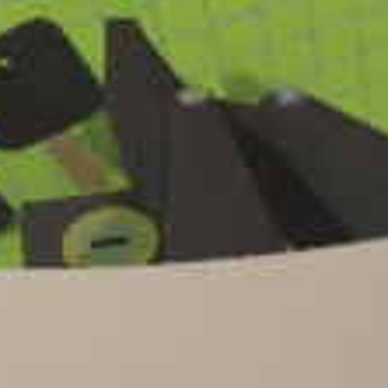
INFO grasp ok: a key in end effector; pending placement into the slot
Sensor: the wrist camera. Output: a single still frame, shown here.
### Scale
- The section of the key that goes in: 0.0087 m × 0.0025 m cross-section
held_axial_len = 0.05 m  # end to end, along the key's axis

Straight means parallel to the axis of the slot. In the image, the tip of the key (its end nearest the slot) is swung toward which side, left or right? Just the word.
right

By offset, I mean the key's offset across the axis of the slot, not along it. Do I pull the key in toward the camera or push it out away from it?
Pull it in toward the camera, 4.2 mm.

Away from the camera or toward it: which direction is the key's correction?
Toward the camera.

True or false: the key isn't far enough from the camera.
False
